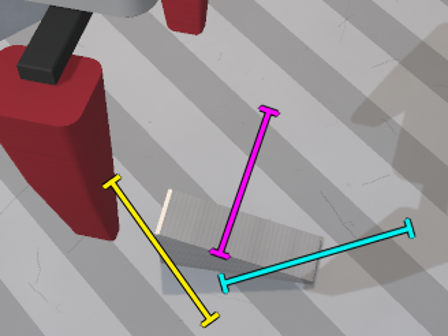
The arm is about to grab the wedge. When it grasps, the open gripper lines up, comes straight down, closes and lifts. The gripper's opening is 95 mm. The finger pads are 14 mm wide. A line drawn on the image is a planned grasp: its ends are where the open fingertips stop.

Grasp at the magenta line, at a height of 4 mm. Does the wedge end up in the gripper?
No.
